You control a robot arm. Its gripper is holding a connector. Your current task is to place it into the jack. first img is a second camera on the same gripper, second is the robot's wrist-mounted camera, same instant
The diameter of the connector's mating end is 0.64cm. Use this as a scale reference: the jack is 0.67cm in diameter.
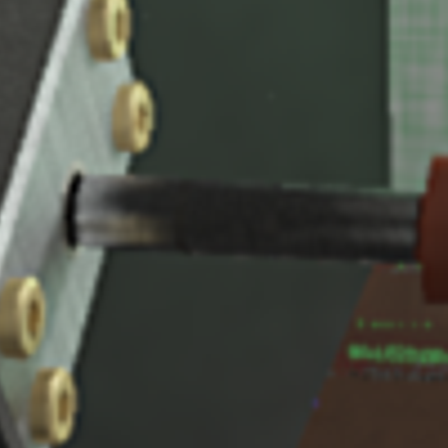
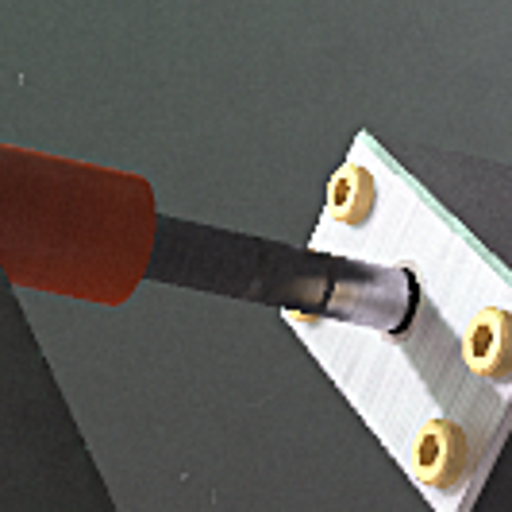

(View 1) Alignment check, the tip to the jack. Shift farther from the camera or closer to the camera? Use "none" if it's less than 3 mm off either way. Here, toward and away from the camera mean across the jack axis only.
none
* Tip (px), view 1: (76, 210)
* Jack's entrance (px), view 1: (75, 210)
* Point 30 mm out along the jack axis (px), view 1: (429, 227)
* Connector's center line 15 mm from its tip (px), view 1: (253, 219)
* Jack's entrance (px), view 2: (399, 301)
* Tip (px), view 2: (398, 301)
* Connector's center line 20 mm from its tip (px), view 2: (217, 261)
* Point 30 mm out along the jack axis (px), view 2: (125, 241)
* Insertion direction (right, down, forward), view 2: [0.95, 0.21, 0.23]
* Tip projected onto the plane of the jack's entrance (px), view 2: (399, 301)
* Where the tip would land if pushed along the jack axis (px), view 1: (75, 210)
